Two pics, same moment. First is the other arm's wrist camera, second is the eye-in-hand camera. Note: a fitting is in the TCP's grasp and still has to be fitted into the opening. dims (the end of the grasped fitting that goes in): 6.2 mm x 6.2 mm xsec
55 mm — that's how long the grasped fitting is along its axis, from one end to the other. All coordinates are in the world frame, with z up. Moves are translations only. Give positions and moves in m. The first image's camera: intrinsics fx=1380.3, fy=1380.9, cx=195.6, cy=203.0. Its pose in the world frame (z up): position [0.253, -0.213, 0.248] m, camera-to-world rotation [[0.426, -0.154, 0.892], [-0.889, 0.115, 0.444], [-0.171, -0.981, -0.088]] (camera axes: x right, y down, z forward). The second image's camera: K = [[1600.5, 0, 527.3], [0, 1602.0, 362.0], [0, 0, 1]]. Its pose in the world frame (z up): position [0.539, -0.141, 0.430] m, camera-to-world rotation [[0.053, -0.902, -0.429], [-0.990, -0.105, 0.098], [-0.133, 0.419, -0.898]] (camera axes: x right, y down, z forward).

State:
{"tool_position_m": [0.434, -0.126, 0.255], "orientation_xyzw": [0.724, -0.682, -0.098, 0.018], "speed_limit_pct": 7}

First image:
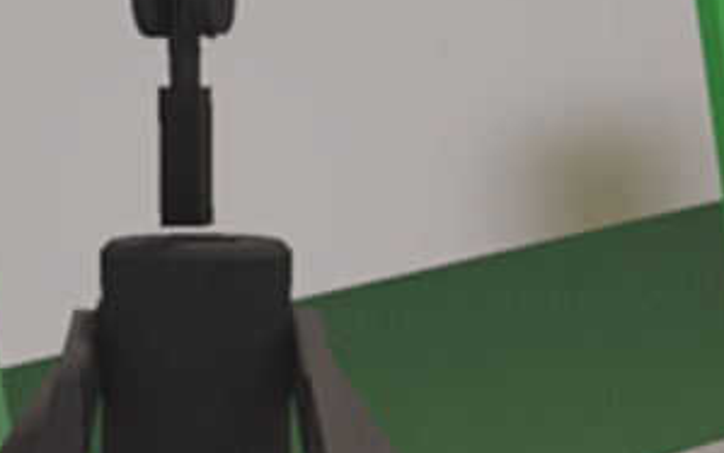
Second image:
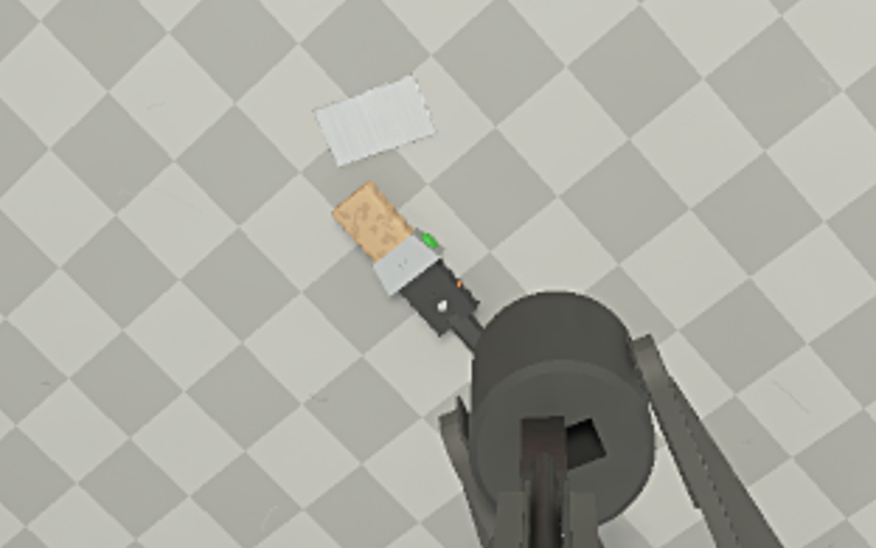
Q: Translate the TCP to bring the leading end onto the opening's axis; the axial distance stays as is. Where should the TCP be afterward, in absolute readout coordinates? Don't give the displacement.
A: [0.432, -0.131, 0.254]

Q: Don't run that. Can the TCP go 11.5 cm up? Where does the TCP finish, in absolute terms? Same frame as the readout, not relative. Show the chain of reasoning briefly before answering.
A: Now at [0.434, -0.126, 0.255]
Move by [0.000, 0.000, 0.115]
x: 0.434 + 0.000 = 0.434
y: -0.126 + 0.000 = -0.126
z: 0.255 + 0.115 = 0.370
Answer: [0.434, -0.126, 0.370]
